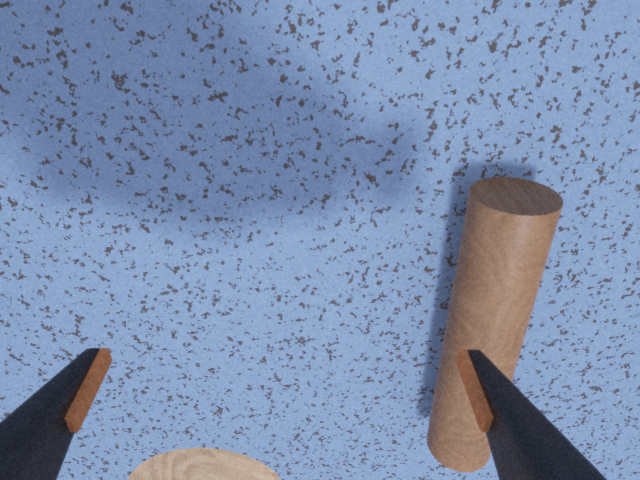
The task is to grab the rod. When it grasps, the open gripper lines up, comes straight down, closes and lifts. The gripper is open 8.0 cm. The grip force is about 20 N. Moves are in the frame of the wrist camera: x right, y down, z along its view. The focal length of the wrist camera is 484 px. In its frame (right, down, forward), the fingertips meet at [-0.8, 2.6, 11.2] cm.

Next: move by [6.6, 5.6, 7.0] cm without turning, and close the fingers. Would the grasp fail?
Yes.

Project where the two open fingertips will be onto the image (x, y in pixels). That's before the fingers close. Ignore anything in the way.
[368, 457] and [578, 457]

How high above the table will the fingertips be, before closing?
3.1 cm

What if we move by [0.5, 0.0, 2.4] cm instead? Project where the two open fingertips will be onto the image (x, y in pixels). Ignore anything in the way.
[166, 333] and [450, 334]

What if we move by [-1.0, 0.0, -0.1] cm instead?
[64, 354] and [413, 355]
